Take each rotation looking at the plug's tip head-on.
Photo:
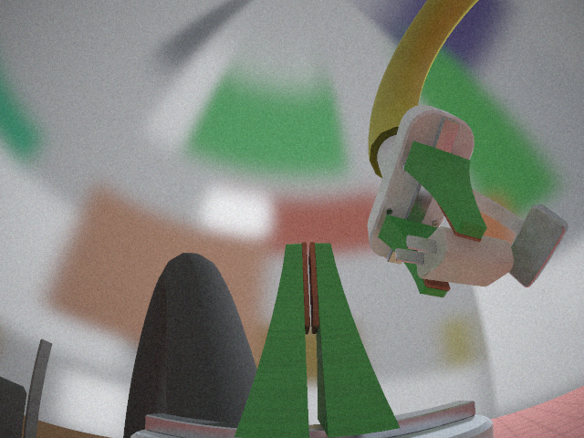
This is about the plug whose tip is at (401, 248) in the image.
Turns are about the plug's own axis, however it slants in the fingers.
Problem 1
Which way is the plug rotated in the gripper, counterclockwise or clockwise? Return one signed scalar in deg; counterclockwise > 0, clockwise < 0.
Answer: -24
